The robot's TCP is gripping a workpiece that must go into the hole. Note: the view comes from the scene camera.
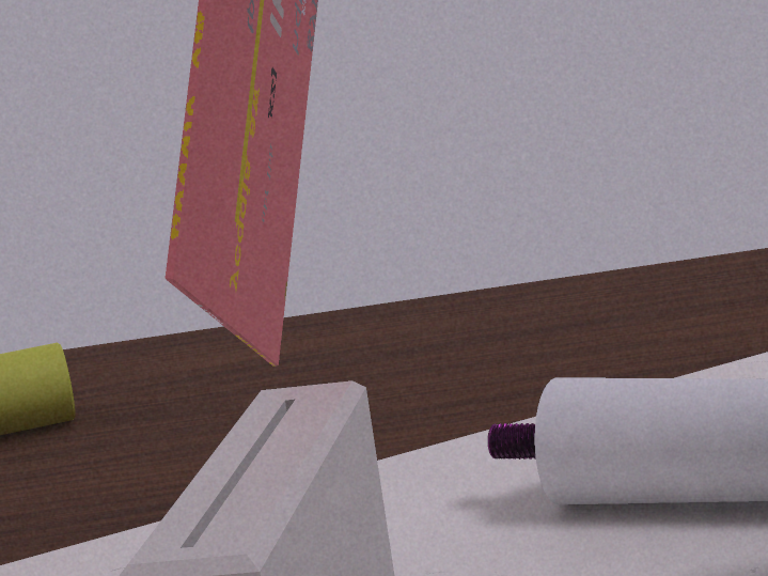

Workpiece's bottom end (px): (227, 328)
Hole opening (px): (244, 464)
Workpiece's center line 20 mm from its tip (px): (246, 166)
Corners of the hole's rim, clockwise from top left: (283, 402), (294, 401), (195, 543), (182, 544)
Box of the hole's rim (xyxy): [182, 401, 294, 544]
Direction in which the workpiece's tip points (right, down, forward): [-0.10, 0.98, -0.19]
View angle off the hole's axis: 74°
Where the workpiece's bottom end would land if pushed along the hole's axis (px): (245, 432)
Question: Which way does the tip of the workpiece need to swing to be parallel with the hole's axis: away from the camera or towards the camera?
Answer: Away
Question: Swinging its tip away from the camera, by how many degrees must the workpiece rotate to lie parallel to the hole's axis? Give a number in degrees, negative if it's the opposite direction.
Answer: 22
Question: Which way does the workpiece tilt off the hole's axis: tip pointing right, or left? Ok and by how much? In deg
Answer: Left, 16°
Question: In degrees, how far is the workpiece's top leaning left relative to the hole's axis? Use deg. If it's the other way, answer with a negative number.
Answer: -16
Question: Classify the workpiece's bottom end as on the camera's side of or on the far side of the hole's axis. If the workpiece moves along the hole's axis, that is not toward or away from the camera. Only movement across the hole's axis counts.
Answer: Far side
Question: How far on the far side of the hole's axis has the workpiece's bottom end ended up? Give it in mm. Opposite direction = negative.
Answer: 14
